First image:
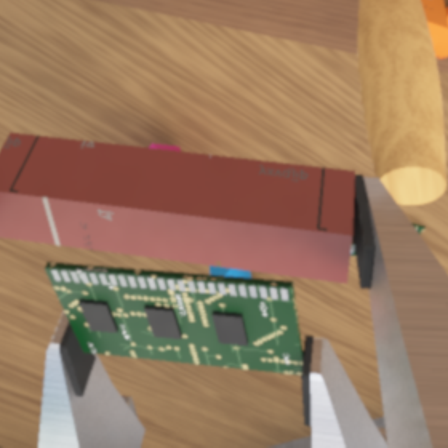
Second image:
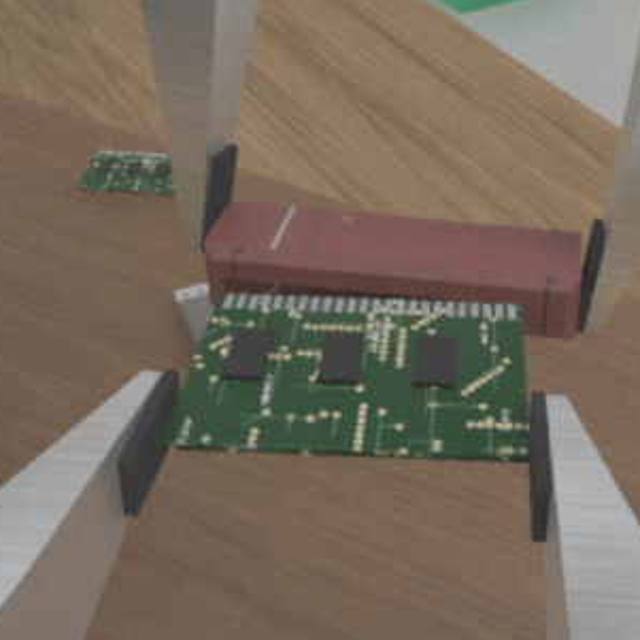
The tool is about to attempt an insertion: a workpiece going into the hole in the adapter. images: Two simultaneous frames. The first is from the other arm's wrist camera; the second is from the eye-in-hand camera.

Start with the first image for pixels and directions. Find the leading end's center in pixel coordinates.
[164, 274]
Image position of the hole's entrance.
[155, 229]
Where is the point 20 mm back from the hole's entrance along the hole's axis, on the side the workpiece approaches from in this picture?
[164, 287]
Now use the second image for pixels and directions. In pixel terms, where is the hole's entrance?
[364, 298]
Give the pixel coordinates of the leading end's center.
[370, 301]
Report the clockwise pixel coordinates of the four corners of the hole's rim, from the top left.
[222, 278], [510, 305], [509, 318], [223, 290]
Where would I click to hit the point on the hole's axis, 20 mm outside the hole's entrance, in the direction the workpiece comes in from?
[338, 375]
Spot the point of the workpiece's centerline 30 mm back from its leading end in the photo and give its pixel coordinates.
[348, 437]
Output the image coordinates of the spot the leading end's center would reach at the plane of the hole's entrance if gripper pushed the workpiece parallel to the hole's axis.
[378, 277]
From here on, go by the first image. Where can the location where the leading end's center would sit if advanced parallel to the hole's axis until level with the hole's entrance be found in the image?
[161, 252]
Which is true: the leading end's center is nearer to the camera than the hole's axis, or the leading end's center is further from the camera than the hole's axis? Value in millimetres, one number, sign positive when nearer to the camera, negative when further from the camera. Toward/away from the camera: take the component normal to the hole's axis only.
5.3
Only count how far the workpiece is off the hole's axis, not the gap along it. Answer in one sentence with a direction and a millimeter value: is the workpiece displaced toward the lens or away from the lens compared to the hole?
It is displaced 5.3 mm toward the lens.
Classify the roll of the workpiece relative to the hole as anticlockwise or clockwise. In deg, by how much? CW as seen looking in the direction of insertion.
0°
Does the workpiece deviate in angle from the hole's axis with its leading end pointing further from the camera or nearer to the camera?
Further
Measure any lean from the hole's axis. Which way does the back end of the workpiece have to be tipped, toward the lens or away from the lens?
Away from the lens
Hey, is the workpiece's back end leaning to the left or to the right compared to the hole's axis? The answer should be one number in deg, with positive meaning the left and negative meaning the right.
-5
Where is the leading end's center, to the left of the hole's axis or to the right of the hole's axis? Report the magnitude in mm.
Right, 0.5 mm
